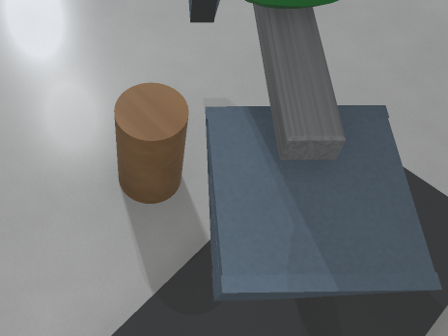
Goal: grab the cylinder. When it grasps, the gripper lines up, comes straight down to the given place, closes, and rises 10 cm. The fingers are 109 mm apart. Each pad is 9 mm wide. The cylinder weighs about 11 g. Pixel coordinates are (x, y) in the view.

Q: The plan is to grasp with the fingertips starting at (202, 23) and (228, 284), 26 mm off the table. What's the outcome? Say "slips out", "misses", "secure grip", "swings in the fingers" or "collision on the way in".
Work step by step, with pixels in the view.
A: Way in: clear.
Between the pads: nothing. They close 5 mm to the side of it.
Answer: misses
